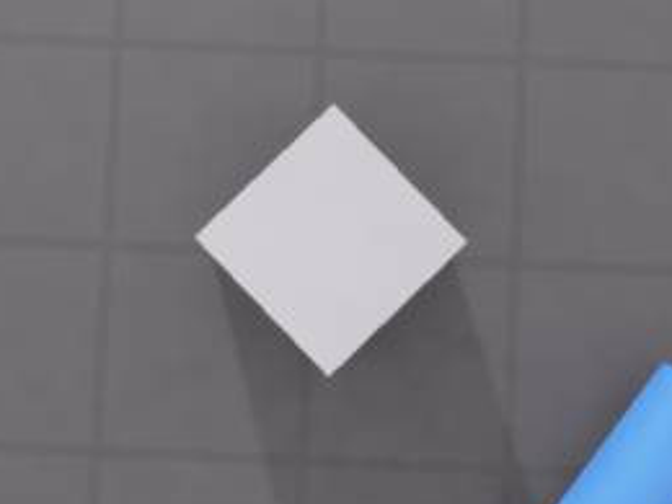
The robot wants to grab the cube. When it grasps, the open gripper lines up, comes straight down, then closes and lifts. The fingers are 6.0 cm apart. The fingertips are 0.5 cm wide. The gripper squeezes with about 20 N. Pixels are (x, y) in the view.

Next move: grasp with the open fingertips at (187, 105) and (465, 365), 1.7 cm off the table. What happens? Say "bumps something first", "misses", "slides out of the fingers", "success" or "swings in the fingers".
success
